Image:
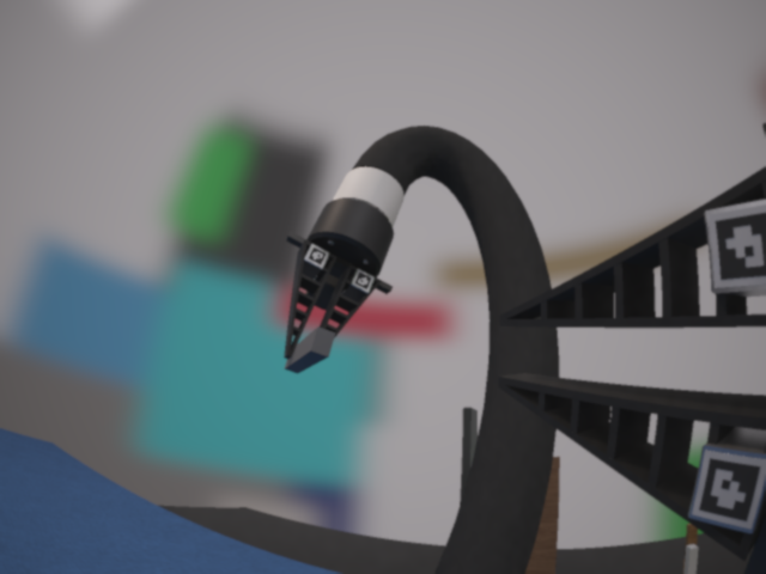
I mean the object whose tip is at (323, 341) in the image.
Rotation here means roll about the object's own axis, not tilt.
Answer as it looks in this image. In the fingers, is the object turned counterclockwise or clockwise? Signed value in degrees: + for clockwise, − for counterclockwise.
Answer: -6
